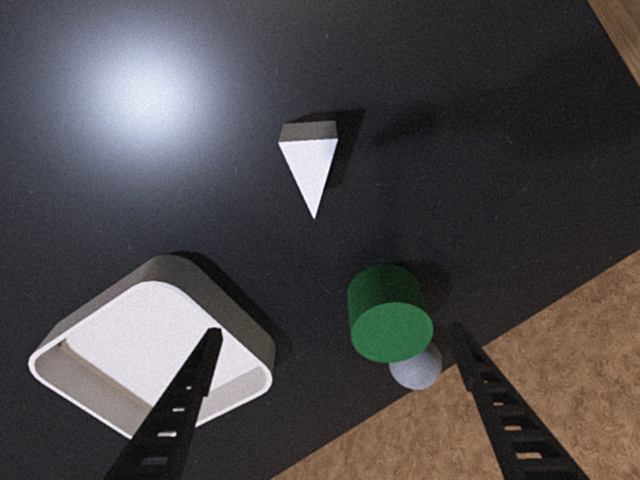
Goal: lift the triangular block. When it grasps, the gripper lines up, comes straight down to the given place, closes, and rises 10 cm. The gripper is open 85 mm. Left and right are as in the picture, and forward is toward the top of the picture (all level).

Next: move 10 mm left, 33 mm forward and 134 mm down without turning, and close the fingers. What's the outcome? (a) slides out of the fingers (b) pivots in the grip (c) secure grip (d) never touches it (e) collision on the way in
c

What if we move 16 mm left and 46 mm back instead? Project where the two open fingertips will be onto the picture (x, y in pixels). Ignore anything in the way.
(198, 410) and (392, 406)

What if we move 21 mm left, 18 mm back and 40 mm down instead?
(201, 302) and (376, 298)

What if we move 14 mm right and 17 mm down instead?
(264, 304) and (469, 300)

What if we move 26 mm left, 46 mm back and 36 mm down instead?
(197, 350) and (362, 347)
